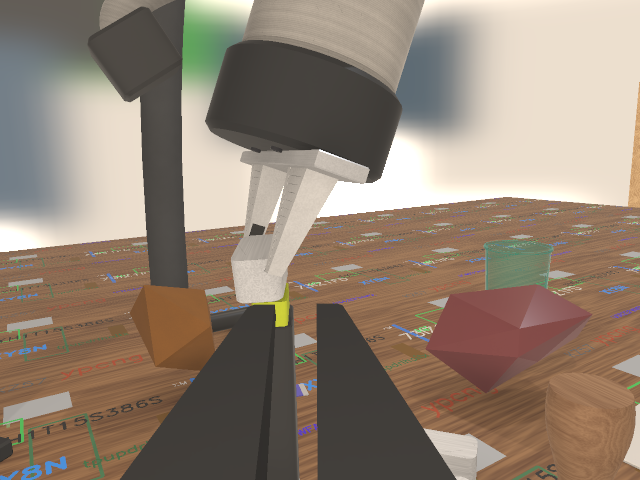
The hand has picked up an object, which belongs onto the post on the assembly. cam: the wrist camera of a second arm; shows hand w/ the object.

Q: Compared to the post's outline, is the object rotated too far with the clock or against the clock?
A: with
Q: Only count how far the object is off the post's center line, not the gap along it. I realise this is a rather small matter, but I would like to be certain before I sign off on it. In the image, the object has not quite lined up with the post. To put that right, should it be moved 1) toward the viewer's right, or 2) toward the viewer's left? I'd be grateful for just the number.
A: 1
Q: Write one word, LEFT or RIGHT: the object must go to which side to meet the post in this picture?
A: RIGHT
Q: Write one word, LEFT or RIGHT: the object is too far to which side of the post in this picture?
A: LEFT
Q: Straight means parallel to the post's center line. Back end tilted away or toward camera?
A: toward
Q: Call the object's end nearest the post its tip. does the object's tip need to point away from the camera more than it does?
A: no
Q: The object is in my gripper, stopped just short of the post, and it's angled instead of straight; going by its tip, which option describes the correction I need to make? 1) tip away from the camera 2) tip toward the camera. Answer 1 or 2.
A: 2
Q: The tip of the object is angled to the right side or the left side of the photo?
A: It is angled to the right side.
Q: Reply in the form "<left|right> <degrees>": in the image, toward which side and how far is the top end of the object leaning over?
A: left 4.0
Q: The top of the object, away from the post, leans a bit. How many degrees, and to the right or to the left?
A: 4.0° to the left
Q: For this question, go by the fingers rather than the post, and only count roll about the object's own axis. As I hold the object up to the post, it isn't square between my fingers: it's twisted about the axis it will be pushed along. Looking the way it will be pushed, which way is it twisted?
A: Clockwise
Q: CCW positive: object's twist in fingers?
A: -22.8°
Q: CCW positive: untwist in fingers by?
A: +22.8°
